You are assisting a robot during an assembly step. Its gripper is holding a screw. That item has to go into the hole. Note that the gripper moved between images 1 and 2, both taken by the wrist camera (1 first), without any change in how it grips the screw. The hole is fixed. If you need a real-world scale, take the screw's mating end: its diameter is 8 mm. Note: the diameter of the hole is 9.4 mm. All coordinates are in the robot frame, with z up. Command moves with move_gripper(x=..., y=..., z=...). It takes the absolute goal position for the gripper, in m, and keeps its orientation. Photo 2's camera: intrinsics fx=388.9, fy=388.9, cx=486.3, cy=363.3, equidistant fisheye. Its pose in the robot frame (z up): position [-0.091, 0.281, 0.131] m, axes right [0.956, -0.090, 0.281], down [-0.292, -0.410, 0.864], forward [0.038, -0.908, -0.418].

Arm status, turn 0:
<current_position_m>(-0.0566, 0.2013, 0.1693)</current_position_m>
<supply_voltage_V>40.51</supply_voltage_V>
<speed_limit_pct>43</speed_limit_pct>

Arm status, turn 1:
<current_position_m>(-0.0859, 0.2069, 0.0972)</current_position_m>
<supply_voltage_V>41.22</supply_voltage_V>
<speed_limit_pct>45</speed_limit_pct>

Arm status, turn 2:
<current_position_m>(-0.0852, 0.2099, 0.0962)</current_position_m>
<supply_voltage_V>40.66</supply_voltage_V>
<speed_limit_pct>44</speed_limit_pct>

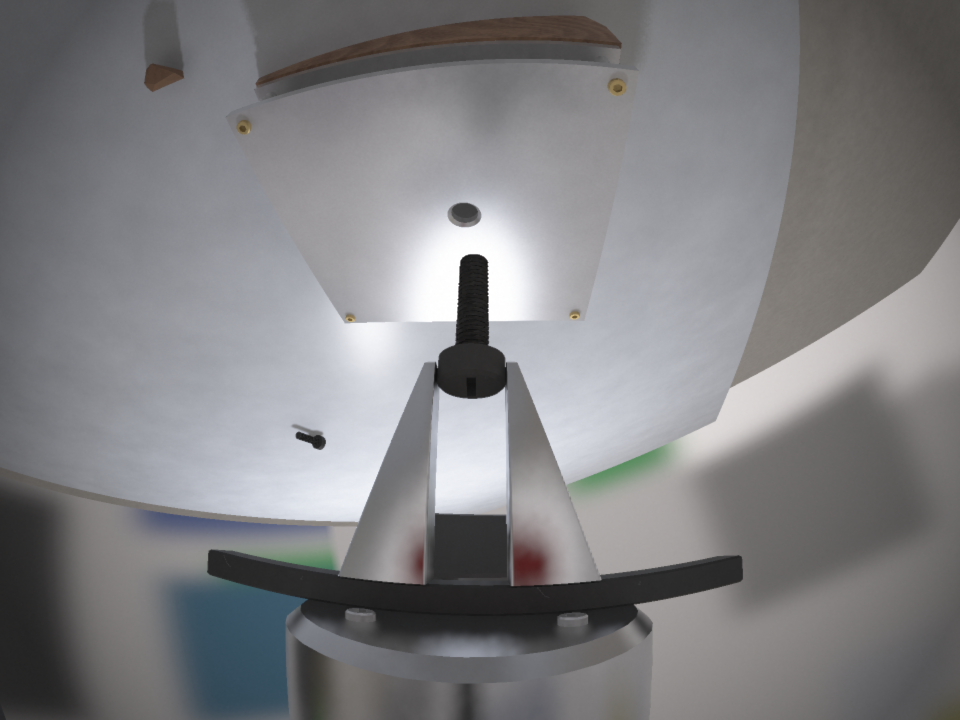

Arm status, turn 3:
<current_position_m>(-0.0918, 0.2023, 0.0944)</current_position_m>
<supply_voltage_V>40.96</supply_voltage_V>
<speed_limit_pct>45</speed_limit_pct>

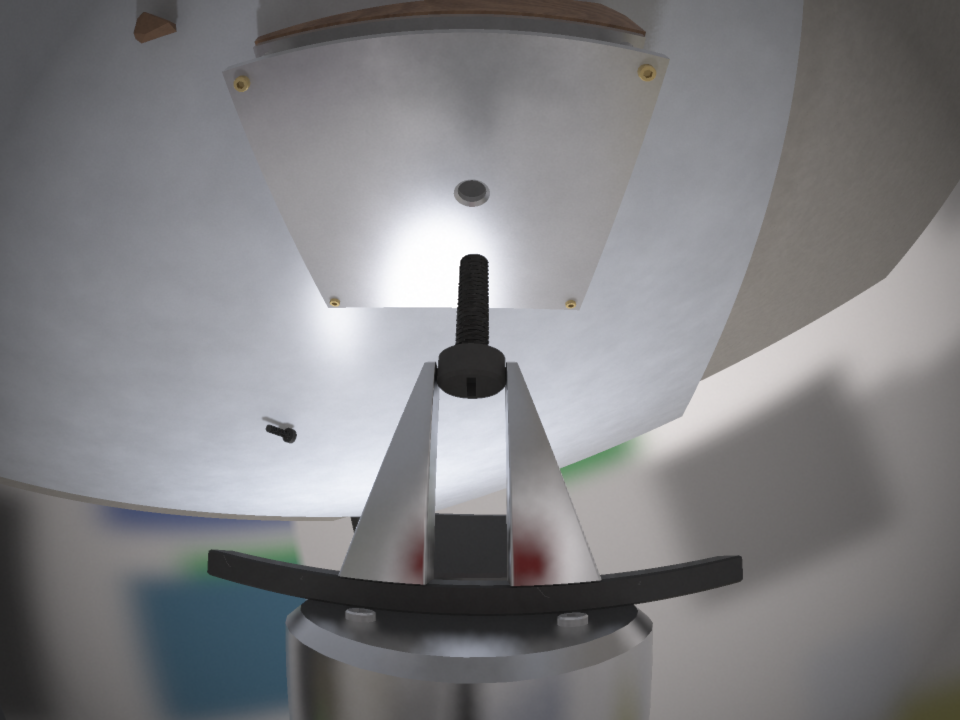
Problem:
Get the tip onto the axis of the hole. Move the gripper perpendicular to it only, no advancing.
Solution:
move_gripper(x=-0.0935, y=0.1995, z=0.0940)
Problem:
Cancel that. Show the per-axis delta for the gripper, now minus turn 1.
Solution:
(-0.0059, -0.0046, -0.0028)
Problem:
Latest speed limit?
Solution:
45%
